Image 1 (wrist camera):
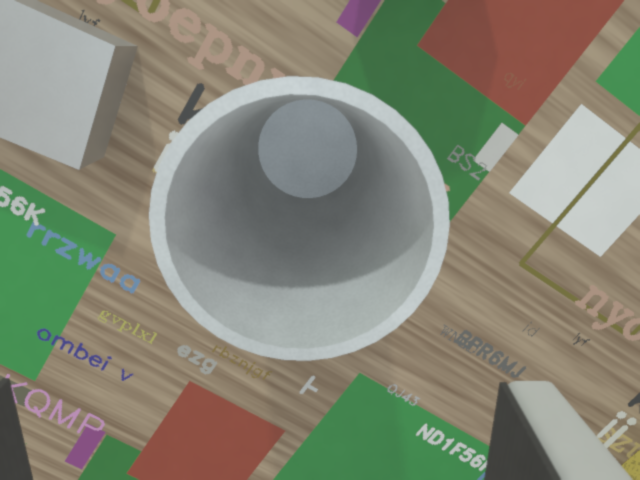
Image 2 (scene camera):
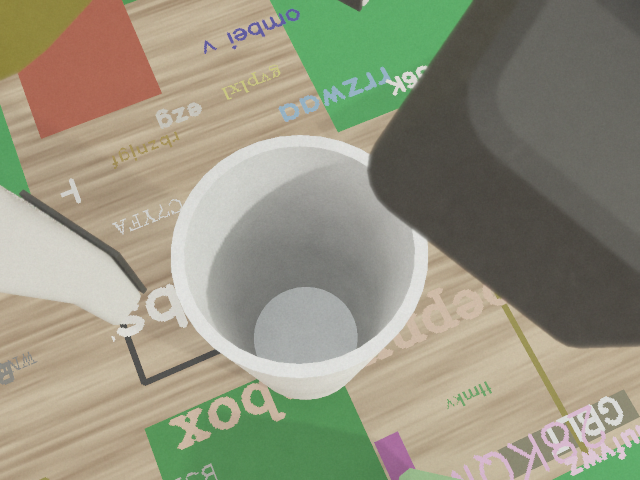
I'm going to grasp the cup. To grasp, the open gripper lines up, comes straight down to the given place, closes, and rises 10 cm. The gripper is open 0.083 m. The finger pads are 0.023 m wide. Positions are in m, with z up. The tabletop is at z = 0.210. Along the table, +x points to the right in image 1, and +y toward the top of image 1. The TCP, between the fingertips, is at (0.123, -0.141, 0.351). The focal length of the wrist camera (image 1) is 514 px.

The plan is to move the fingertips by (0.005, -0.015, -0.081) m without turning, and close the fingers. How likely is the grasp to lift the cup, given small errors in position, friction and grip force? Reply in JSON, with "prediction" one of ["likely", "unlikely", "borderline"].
{"prediction": "unlikely"}

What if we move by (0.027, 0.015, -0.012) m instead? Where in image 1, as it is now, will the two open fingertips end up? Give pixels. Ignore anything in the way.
(182, 324) and (620, 328)
